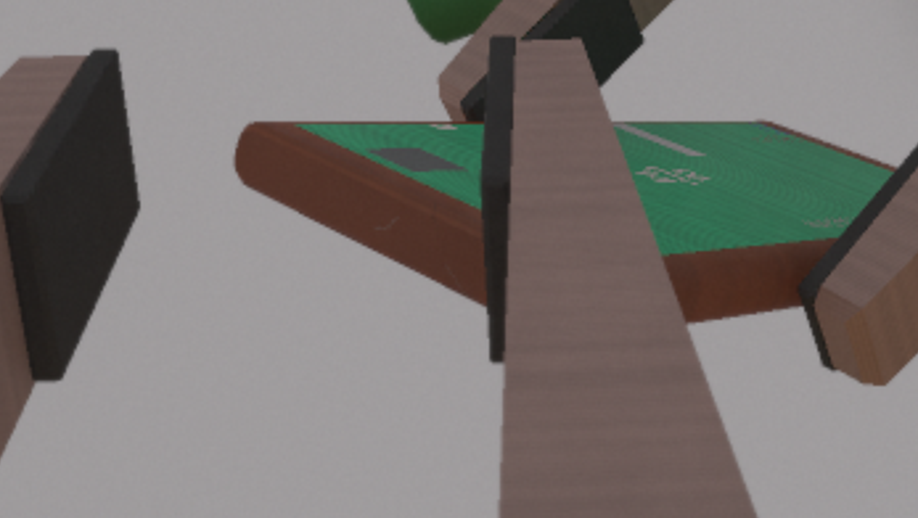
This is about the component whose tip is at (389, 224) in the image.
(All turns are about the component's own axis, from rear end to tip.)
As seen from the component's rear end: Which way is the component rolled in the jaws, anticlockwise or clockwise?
clockwise
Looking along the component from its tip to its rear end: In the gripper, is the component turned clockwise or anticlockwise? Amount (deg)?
anticlockwise, 5.2°
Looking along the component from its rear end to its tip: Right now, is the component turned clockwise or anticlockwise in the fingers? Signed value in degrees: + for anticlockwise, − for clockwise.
-5.2
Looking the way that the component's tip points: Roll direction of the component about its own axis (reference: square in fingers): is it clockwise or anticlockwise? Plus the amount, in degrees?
clockwise, 5.2°
